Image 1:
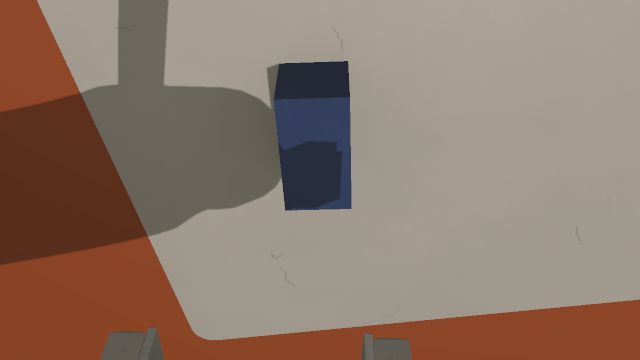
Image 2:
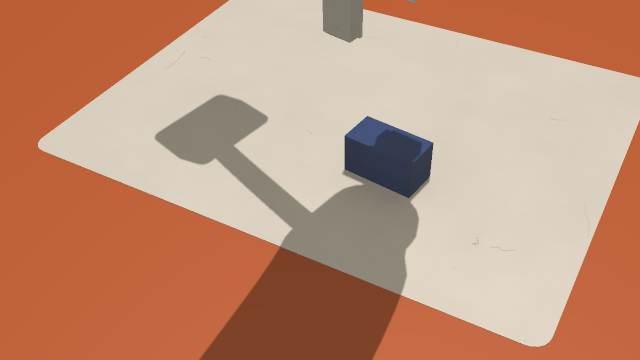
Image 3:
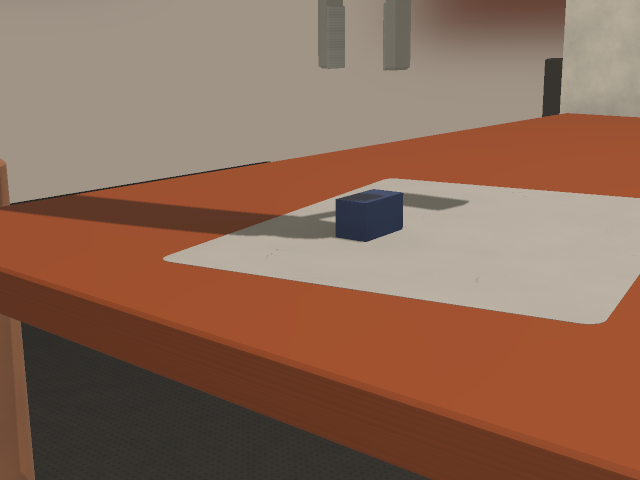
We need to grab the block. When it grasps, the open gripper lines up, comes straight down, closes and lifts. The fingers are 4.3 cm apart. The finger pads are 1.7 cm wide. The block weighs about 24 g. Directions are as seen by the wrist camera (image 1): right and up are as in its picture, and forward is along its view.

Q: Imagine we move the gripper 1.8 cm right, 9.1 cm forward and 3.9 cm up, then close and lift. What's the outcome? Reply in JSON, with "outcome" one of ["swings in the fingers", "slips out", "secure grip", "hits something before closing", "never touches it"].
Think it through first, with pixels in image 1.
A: Open fingertips: [277, 173] and [392, 177]
Their height above the table: 1.0 cm
Way in: clear.
The fingers overlap it by 1.5 cm from their tips.
Width at the pads: 2.5 cm
Once gripped, the pads press on it about 5° from head-on.
Weight: about 24 g
Center of mass: [316, 137], 1.9 cm horizontally from the middle of where it's gripped
The pads can hold that.
Answer: {"outcome": "secure grip"}
